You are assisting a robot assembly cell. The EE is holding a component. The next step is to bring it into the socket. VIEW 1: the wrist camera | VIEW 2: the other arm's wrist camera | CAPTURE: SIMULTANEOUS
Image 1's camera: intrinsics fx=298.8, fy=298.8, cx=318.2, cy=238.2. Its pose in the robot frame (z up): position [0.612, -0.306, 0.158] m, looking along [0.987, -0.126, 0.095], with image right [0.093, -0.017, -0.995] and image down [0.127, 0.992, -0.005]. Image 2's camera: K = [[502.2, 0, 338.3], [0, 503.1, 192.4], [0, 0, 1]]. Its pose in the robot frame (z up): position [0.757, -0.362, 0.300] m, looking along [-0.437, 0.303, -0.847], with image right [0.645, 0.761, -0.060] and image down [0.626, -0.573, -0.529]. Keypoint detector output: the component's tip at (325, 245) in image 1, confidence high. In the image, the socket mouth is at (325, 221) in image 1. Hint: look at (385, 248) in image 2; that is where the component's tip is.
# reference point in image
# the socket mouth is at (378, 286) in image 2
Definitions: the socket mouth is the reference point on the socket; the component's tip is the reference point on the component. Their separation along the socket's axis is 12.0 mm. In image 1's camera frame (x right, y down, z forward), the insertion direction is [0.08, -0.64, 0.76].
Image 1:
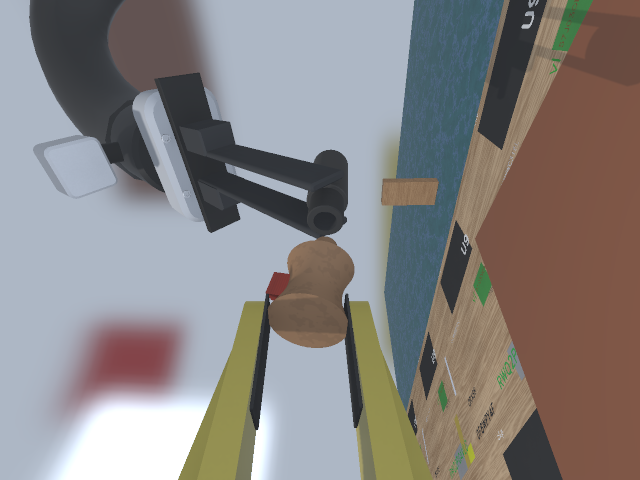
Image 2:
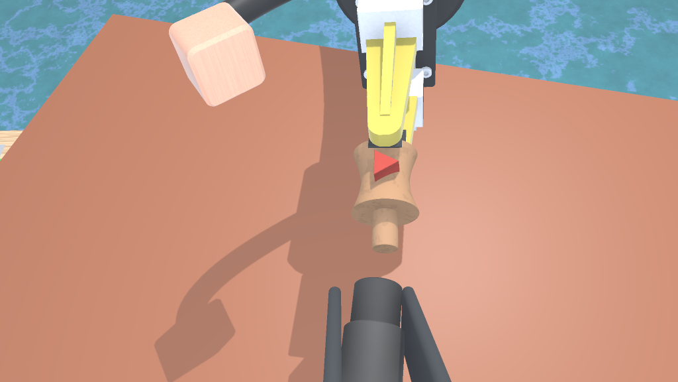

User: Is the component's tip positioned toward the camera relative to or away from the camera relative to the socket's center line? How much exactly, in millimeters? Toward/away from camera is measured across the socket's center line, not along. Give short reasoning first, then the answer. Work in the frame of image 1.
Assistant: Image 1: tip at (325, 245), socket at (325, 221)
Image 2: tip at (385, 248), socket at (378, 286)
Let g be the gap along the axis, d the offset away from image 1's camera, and s the offset to the right in image 1
s ≈ 1.0 mm
In image 1 it looks 7.9 mm out along the axis: 0.6 g + 0.8 d - 0.01 s = 7.9
In image 2 it looks 10.9 mm out along the axis: 0.93 g + 0.05 d - 0.36 s = 10.9
Solving: g = 12.1 mm, d = 0.8 mm
=> Away, 0.8 mm

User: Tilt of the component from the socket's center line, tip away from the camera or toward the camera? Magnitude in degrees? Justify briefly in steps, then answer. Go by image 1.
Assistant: Tip at (325, 245)
30 mm back along its center line: (308, 316)
If it were straight, that would be at (319, 322)
The difference has a component of 4.5 px toward the camera
At about 2.29 px/mm, that's 4.5 / 2.29 = 2.0 mm
Its tail end leans asin(2.0 / 30) = 4° that way, so its tip points away from the camera
=> Away, 4°

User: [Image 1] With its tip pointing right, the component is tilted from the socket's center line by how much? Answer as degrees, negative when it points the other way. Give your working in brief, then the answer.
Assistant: Tip at (325, 245)
30 mm back along its center line: (308, 316)
If it were straight, that would be at (319, 322)
The difference has a component of 10.8 px left
At about 3.9 px/mm, that's 10.8 / 3.9 = 2.8 mm
Its tail end leans asin(2.8 / 30) = 5° that way, so its tip points right
=> +5
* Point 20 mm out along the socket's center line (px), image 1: (321, 259)
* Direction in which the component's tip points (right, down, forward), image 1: [0.16, -0.58, 0.80]
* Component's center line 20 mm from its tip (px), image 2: (385, 188)
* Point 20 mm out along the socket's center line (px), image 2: (383, 223)
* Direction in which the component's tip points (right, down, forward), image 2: [-0.04, 0.89, -0.45]
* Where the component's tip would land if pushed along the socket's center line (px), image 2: (381, 287)
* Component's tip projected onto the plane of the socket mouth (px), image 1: (327, 223)

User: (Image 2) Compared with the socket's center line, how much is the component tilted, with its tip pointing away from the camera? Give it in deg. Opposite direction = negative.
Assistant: +5
